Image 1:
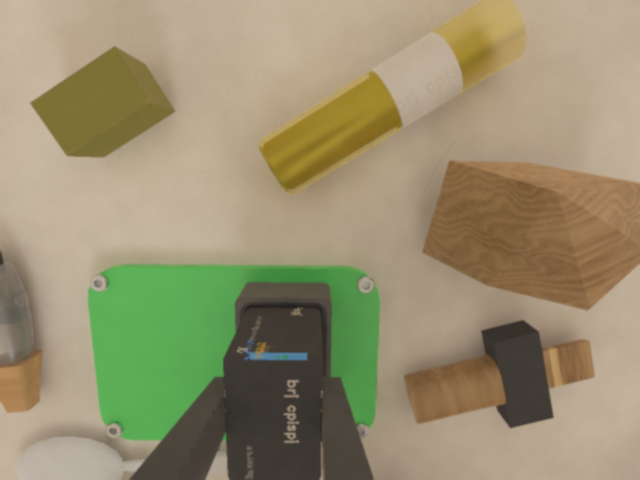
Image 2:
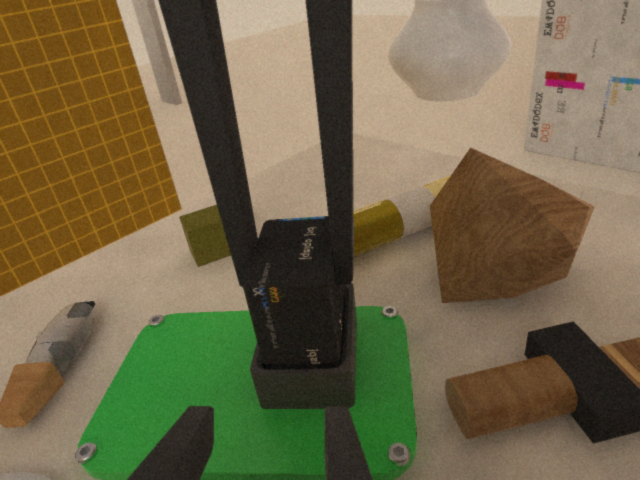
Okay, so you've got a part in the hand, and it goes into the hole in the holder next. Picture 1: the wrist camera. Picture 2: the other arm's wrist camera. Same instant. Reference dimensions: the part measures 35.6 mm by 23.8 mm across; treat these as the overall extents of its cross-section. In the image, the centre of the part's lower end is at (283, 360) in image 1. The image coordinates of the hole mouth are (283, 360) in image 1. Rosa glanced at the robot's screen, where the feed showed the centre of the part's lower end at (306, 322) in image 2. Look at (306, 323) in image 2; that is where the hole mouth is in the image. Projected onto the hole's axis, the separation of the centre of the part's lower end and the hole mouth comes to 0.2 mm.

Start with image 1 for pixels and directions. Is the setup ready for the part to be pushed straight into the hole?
Yes. It's lined up and straight, so slide it straight in.
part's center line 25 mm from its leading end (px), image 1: (275, 408)
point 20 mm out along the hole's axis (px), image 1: (277, 396)
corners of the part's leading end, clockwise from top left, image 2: (279, 290), (344, 287), (339, 363), (261, 365)
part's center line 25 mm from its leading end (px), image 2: (295, 261)
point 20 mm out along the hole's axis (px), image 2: (297, 274)
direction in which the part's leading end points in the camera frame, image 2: [0.12, 0.84, 0.54]
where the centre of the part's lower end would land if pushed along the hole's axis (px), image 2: (306, 323)
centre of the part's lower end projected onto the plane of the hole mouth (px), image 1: (283, 360)

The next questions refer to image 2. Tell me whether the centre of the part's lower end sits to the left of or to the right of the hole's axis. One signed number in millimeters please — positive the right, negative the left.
0.0
